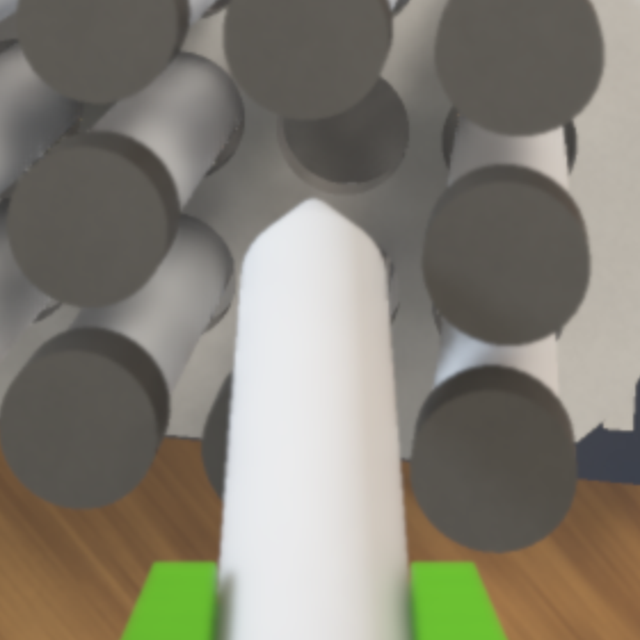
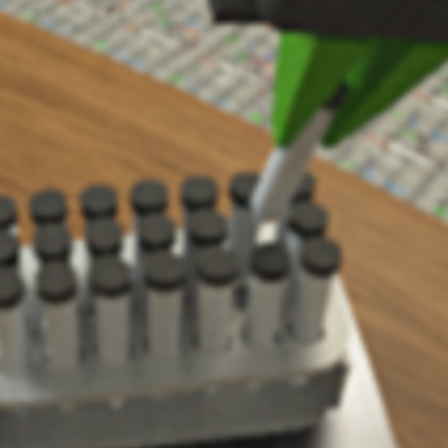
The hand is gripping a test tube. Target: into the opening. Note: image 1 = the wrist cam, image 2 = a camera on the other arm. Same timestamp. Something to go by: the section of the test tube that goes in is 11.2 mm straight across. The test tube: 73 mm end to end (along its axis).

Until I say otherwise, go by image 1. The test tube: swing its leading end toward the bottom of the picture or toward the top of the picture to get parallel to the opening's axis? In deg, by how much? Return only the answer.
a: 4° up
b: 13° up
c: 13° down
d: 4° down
c
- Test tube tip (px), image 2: [261, 222]
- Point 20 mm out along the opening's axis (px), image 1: [321, 180]
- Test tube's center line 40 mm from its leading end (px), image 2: [294, 150]

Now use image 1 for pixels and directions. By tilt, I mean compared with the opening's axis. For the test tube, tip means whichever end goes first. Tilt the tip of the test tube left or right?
Right

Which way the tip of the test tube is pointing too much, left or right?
It points too much to the left.
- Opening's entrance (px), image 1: [342, 129]
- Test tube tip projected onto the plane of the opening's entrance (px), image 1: [354, 114]
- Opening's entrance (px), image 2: [249, 298]
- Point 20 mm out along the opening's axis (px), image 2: [254, 260]
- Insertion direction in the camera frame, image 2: [0.01, 0.57, 0.82]
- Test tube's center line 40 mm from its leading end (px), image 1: [313, 536]
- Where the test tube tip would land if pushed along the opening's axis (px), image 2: [251, 295]
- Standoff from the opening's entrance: 37 mm

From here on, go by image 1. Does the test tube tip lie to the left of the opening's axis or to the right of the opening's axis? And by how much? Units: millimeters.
Right, 1 mm

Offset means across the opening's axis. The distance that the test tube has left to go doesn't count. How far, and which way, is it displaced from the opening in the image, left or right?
1 mm right

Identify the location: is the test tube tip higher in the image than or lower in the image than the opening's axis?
Higher

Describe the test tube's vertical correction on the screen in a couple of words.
Move it down
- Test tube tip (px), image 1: [313, 214]

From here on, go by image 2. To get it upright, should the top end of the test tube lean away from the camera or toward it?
away
